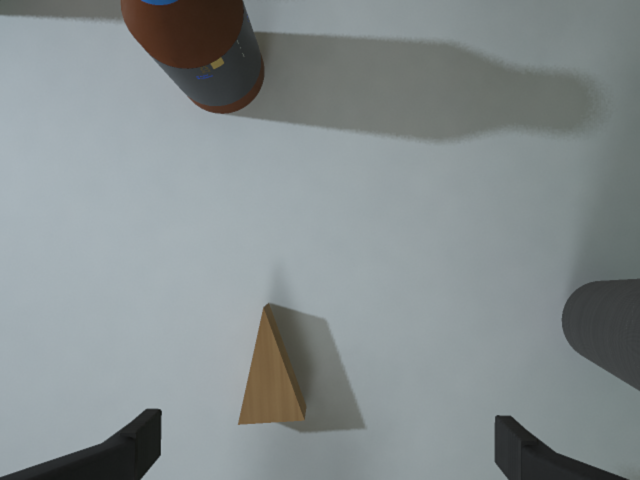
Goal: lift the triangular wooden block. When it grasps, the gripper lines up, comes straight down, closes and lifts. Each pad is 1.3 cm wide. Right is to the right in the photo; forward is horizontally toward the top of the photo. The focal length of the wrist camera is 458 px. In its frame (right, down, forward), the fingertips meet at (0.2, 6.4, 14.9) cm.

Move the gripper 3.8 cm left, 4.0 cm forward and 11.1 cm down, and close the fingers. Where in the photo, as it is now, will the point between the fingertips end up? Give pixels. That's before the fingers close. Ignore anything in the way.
(261, 285)

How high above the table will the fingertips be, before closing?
1.5 cm

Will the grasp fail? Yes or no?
Yes

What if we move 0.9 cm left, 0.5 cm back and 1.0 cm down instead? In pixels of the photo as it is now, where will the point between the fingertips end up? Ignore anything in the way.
(301, 439)

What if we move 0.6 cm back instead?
(326, 455)

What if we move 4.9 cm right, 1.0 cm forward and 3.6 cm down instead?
(449, 374)

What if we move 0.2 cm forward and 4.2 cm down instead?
(327, 390)

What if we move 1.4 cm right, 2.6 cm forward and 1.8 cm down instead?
(364, 344)

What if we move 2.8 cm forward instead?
(326, 348)
